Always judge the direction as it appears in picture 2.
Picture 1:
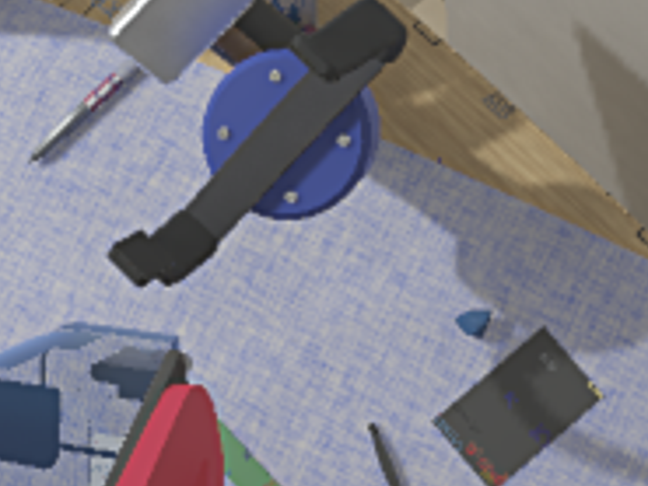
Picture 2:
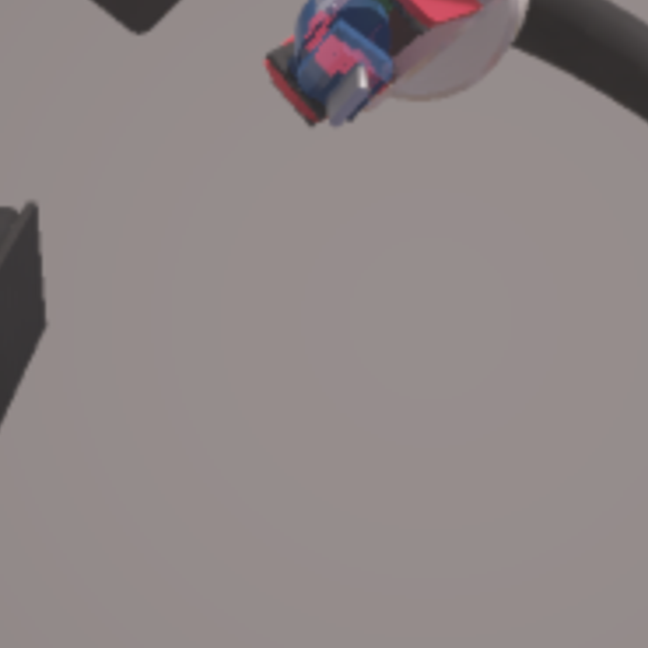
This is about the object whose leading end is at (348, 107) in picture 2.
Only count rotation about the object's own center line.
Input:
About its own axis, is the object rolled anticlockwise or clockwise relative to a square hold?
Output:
anticlockwise
